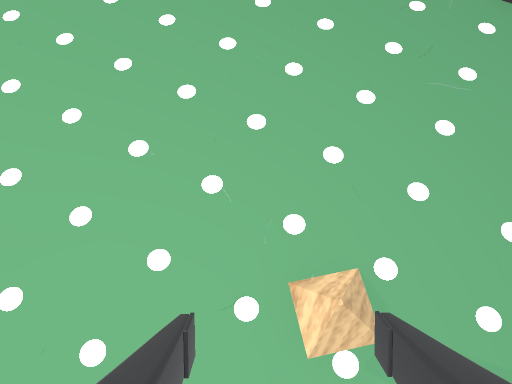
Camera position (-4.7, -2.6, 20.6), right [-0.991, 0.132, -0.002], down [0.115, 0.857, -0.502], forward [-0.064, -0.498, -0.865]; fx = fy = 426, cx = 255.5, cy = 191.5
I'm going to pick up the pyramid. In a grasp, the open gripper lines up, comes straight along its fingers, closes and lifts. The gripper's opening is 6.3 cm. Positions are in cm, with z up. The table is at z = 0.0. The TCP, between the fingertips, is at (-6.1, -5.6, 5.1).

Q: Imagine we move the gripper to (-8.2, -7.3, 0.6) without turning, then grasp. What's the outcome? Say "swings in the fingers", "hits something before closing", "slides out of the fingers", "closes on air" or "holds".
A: slides out of the fingers

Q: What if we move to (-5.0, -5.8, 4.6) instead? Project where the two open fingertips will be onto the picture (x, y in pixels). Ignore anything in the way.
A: (164, 337) and (338, 335)

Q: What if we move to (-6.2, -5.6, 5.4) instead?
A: (196, 331) and (379, 330)
